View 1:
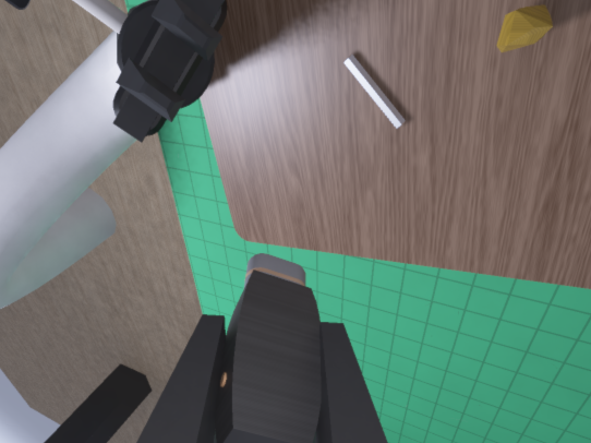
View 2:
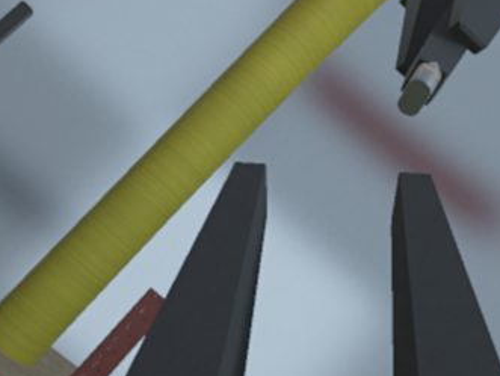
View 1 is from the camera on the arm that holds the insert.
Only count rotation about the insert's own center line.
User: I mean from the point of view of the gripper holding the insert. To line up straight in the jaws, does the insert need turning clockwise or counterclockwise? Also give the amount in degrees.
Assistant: Counterclockwise, 19°
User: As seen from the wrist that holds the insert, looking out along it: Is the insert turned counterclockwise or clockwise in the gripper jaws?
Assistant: Clockwise
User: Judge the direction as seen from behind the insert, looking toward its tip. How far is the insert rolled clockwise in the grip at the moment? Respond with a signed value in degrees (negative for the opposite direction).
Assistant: +19
